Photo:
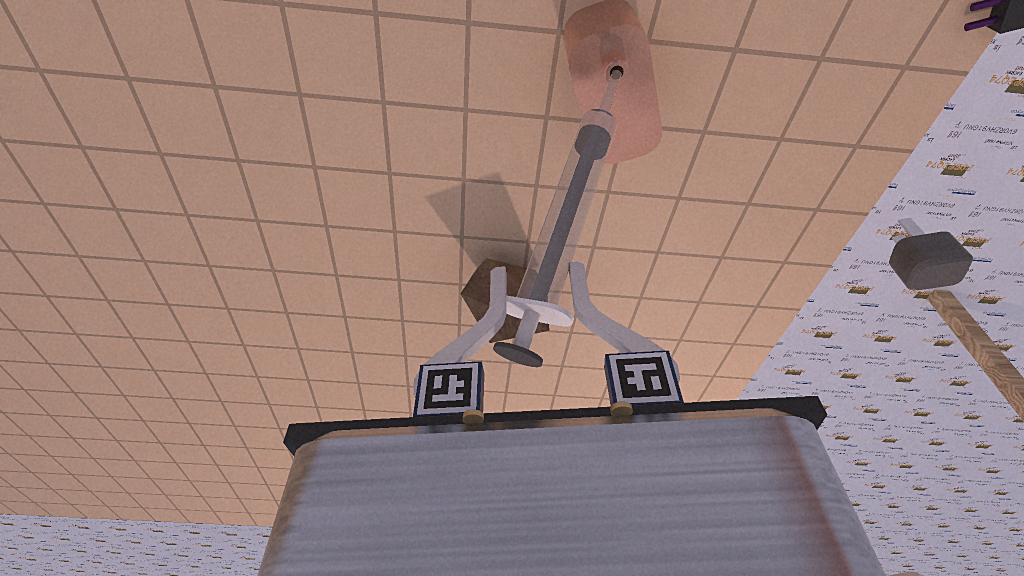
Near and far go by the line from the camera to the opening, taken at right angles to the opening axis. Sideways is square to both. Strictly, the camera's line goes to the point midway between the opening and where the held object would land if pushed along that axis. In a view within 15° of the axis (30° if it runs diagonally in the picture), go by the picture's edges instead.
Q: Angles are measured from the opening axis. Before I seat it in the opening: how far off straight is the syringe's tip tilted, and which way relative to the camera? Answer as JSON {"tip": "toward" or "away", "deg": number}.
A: {"tip": "toward", "deg": 13.7}
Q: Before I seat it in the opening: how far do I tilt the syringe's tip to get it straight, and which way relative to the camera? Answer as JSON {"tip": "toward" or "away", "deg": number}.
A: {"tip": "away", "deg": 13.7}
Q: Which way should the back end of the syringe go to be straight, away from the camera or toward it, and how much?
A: Toward the camera, 13.7 degrees.
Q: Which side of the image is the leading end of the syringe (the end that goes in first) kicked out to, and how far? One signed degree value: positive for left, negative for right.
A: -26.9°
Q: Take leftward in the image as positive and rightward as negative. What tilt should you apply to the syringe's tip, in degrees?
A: 26.9°
